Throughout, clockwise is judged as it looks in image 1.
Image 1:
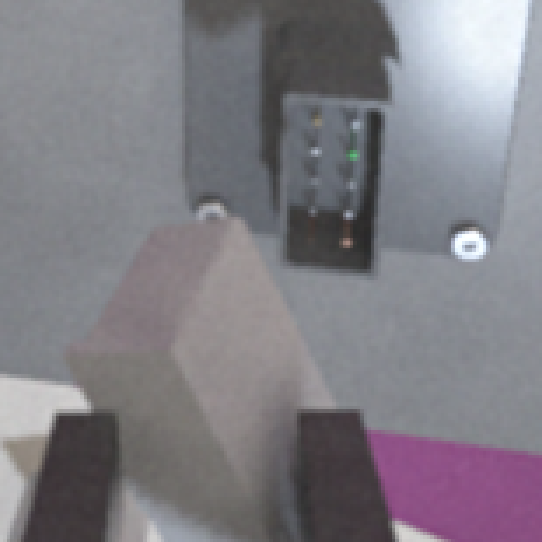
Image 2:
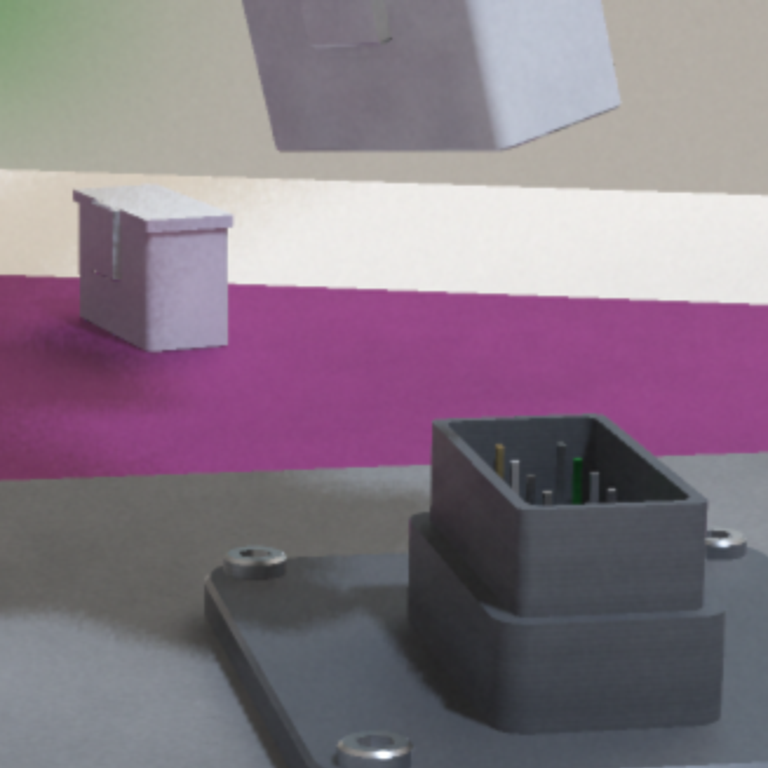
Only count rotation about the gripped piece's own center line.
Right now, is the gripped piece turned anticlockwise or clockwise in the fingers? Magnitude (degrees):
anticlockwise, 27°
